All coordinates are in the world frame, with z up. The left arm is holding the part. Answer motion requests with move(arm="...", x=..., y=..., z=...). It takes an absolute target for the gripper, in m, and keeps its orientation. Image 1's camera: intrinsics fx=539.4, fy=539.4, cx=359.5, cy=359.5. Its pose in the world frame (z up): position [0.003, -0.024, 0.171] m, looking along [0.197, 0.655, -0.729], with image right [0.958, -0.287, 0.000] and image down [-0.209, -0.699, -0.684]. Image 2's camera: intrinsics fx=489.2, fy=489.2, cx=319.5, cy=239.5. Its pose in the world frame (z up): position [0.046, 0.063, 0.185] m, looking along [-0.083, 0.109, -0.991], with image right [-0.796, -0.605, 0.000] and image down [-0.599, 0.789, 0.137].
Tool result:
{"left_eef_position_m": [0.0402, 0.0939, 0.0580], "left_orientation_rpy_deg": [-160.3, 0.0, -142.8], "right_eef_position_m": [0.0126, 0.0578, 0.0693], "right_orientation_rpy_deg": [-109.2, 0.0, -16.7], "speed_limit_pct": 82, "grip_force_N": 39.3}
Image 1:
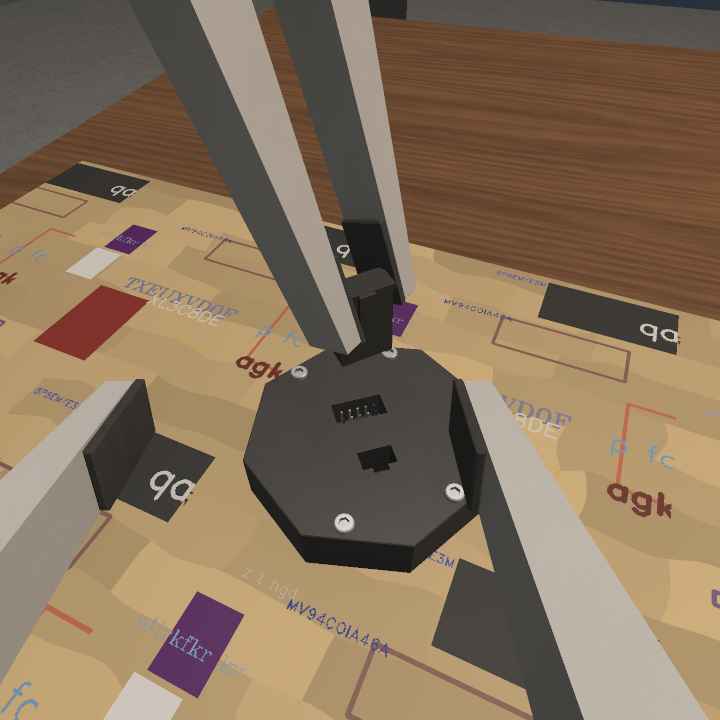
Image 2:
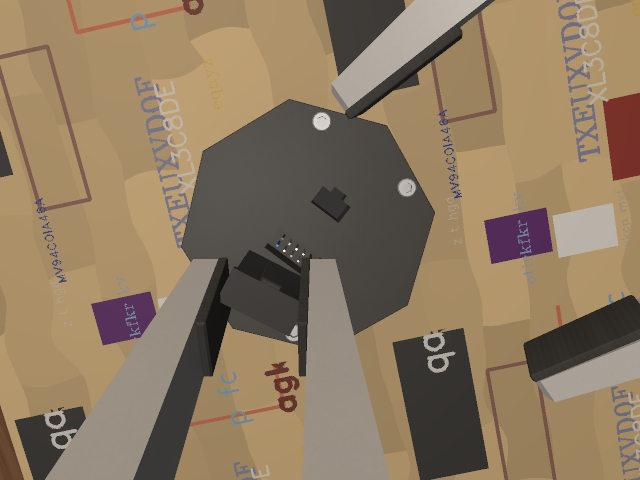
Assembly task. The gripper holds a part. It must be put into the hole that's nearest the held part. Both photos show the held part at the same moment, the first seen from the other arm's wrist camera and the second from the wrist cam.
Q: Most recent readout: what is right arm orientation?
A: [-109.2, 0.0, -16.7]

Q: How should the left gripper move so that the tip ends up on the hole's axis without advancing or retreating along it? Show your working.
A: Now at [0.0402, 0.0939, 0.0580]
Move by [-0.0028, -0.0057, 0.0000]
x: 0.0402 - 0.0028 = 0.0374
y: 0.0939 - 0.0057 = 0.0882
z: 0.0580 + 0.0000 = 0.0580
Answer: move(arm="left", x=0.0374, y=0.0882, z=0.0580)
